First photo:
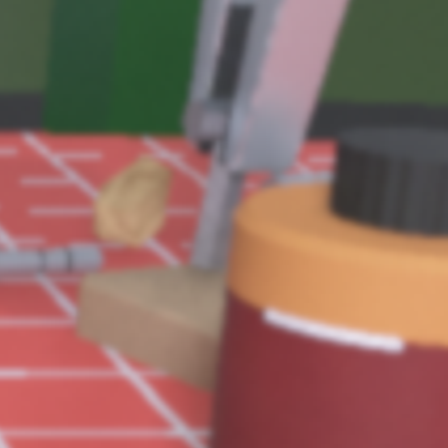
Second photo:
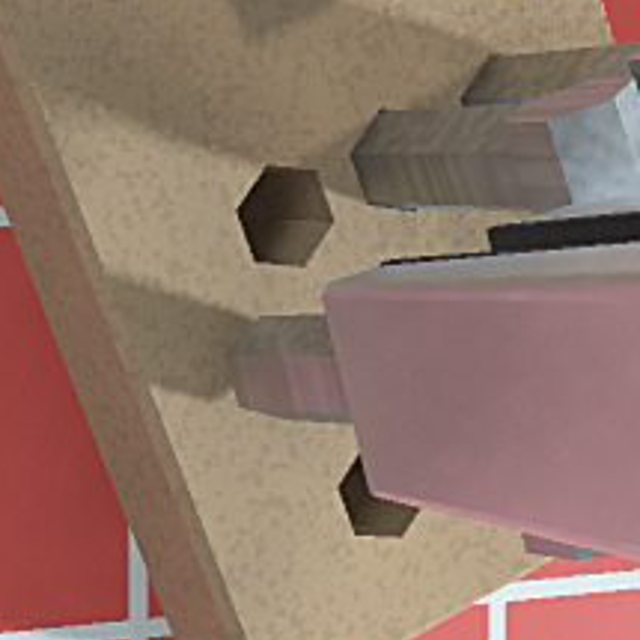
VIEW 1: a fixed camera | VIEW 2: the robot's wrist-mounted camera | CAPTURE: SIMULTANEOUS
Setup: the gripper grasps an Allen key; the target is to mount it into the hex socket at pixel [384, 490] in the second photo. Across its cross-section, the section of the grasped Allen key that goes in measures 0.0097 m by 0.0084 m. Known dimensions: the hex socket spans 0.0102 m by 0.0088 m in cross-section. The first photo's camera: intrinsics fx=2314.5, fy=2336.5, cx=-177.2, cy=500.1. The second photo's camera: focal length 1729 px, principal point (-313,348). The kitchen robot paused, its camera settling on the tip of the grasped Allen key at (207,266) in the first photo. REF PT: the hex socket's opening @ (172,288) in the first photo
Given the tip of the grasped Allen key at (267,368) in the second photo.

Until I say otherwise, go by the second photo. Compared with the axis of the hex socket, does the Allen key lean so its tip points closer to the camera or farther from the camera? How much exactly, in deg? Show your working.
If it were straight, the Allen key would be seen about 33° from end-on
It's seen about 34° from end-on
Its tail end leans 34 - 33 = 1° farther from the camera, so its tip points closer to the camera
Answer: closer, 1°

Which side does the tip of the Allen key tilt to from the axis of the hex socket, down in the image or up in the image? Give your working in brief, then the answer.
Tip at (267,368)
10 mm back along its center line: (338,369)
If it were straight, that would be at (335,381)
The difference has a component of 12.1 px up in the image
At about 11.97 px/mm, that's 12.1 / 11.97 = 1.0 mm
Its tail end leans asin(1.0 / 10) = 6° that way, so its tip points down in the image
Answer: down

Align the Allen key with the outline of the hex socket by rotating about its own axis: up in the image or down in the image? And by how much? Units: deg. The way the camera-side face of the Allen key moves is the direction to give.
down, 9°

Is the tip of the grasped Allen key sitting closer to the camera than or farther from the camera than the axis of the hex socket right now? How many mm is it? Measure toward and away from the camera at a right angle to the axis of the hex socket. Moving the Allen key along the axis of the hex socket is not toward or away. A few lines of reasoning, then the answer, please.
The second photo: tip at (267,368), hex socket at (384,490)
The first photo: tip at (207,266), hex socket at (172,288)
Let g be the gap along the axis, d the offset away from the second photo's camera, and s the offset downward in the second photo
s ≈ -8.3 mm
In the second photo it looks -12.1 mm out along the axis: 0.6 g + 0.8 d + 0.03 s = -12.1
In the first photo it looks 5.8 mm out along the axis: 0.97 g - 0.24 d - 0.01 s = 5.8
Solving: g = 1.9 mm, d = -16.2 mm
Answer: closer, 16.2 mm
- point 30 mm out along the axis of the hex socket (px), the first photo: (186,159)
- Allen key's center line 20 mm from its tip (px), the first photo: (225,184)
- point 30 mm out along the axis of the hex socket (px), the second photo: (632,560)
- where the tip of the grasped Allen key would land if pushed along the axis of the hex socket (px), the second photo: (256,365)
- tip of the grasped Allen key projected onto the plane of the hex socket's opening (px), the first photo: (206,274)
